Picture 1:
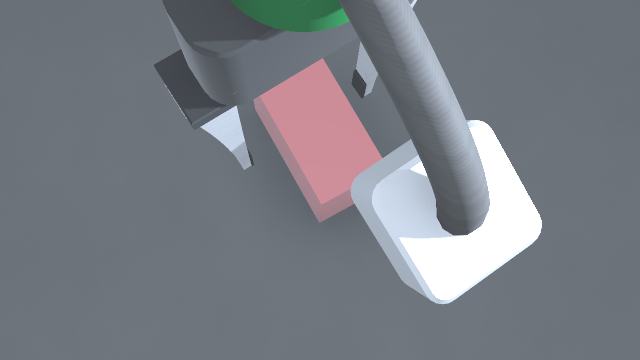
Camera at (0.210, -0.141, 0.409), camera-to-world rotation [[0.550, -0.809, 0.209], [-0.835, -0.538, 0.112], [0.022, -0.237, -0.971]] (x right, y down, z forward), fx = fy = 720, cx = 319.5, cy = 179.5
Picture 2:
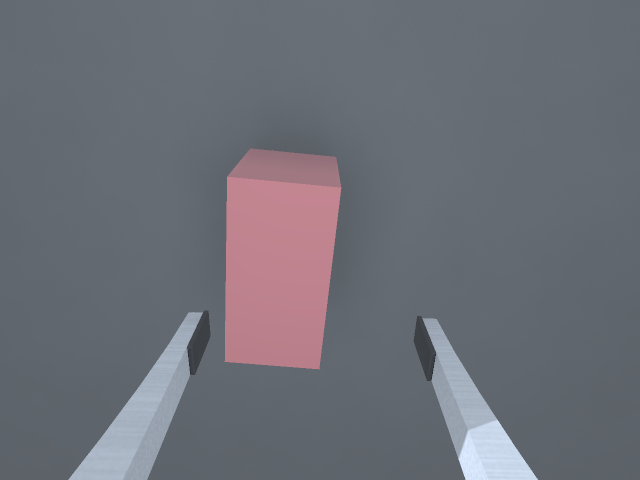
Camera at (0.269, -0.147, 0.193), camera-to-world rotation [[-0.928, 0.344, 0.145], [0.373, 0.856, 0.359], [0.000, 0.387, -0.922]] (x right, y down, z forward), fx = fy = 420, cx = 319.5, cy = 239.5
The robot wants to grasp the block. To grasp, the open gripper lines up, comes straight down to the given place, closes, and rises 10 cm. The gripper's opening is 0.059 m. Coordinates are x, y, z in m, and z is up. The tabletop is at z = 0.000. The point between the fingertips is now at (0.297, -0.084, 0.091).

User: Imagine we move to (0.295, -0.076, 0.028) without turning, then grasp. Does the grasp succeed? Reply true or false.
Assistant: false
